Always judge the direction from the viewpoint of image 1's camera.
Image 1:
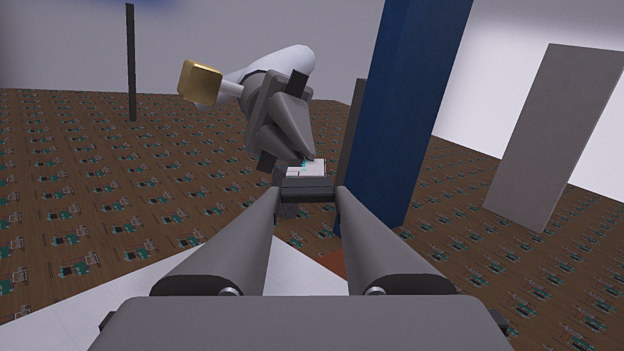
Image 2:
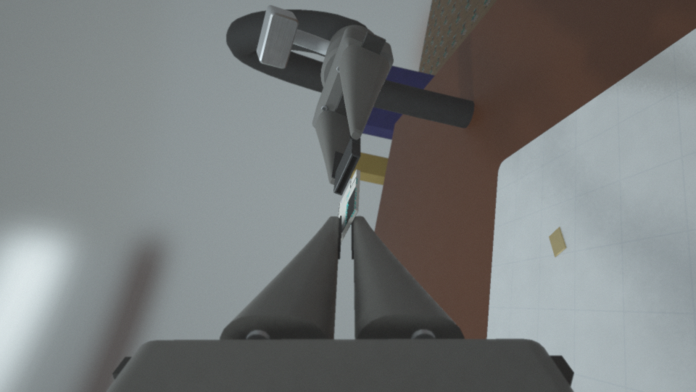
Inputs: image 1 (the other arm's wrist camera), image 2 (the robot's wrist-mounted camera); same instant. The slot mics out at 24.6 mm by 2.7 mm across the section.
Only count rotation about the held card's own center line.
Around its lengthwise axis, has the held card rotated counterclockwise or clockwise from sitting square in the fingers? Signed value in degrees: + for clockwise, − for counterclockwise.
-22
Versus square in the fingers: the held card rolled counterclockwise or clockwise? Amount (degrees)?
Counterclockwise, 22 degrees
